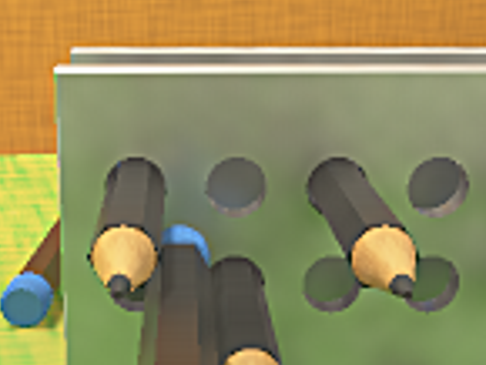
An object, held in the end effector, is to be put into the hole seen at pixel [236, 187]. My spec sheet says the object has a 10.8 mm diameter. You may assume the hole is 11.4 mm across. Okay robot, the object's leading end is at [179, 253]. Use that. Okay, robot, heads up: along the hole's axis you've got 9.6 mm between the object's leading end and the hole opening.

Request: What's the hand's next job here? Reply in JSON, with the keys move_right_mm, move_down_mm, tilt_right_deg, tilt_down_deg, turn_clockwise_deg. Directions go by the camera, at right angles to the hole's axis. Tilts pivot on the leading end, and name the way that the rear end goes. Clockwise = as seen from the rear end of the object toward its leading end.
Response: {"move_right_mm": 10.7, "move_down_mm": -10.2, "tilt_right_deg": 0, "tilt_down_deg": 0, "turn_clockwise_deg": 0}

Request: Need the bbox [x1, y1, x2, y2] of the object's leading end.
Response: [155, 230, 203, 276]

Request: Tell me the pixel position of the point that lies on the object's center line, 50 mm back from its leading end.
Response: [177, 344]

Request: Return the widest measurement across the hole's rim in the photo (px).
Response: 61 px

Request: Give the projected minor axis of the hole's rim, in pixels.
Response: 60 px

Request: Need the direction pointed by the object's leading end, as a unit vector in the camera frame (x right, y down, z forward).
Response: [0.01, -0.36, 0.93]

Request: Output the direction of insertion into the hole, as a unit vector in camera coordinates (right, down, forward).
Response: [0.00, -0.36, 0.93]

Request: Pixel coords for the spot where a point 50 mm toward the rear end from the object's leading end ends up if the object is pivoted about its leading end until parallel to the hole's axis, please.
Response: [180, 346]

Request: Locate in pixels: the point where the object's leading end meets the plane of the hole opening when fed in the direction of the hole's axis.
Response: [179, 240]
